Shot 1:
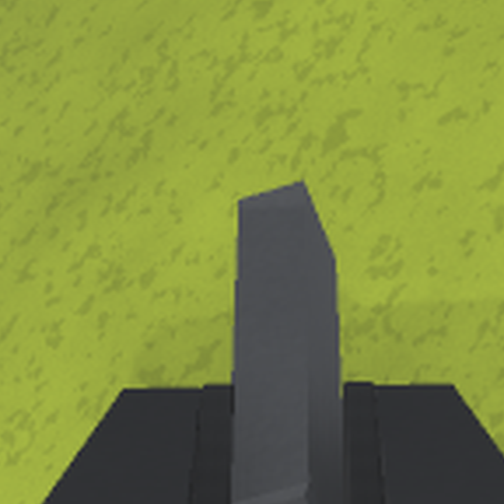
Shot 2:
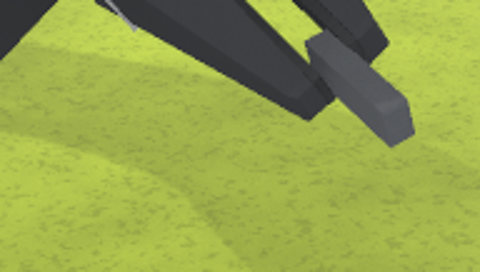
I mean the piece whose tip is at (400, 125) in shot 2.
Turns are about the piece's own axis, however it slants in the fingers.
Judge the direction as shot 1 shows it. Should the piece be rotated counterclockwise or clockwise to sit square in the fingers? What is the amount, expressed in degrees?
Clockwise, 18.8°
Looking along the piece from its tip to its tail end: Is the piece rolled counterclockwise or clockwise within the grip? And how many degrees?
Clockwise, 18.8°
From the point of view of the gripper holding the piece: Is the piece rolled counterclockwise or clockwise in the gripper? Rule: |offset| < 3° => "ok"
Counterclockwise
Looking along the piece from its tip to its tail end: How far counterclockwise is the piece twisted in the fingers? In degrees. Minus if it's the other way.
-18.8
